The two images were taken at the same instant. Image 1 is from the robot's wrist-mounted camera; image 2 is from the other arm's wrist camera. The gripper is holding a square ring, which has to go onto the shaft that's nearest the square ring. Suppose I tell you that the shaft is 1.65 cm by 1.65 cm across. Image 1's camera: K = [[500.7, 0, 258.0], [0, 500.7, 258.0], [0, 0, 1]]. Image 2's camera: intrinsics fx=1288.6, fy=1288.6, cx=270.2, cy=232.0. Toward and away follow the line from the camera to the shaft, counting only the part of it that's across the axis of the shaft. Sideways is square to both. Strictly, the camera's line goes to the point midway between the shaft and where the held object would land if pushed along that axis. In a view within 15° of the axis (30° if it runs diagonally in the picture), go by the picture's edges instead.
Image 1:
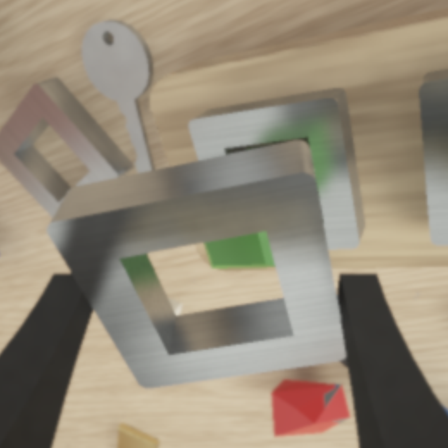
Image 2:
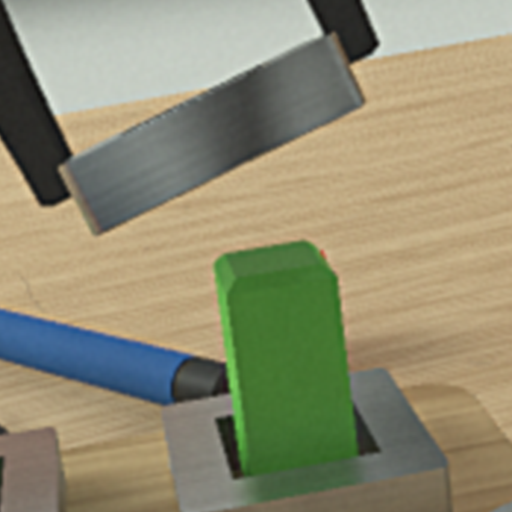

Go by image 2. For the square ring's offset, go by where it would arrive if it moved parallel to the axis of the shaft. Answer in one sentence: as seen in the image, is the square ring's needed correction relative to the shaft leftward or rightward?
Its needed correction is rightward.
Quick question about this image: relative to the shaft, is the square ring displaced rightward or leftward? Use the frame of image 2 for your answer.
It's displaced leftward.
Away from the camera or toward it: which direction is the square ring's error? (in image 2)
Toward the camera.
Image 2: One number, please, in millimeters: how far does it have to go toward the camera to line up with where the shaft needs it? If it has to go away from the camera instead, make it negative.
-5.2 mm
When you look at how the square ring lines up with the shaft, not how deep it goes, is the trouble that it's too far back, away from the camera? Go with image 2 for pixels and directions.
No
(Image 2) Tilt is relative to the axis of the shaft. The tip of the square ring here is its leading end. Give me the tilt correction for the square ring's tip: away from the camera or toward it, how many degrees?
Away from the camera, 9°
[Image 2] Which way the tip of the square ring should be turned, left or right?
It should be turned to the left.
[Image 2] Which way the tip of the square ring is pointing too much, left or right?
It points too much to the right.
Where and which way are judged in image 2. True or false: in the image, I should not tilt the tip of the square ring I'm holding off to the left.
False
